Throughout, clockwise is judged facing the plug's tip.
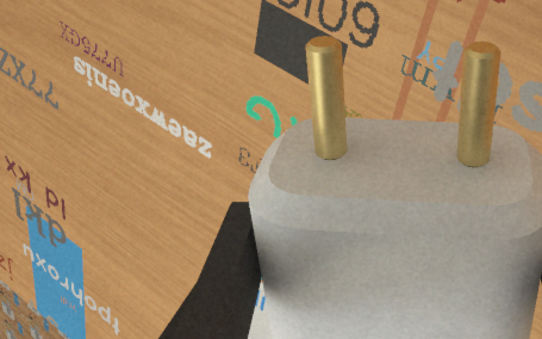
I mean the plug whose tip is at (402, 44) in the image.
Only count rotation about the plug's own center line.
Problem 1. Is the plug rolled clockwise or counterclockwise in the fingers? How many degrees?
4.6° clockwise

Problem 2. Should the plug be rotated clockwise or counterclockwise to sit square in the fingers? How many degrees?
4.6° counterclockwise
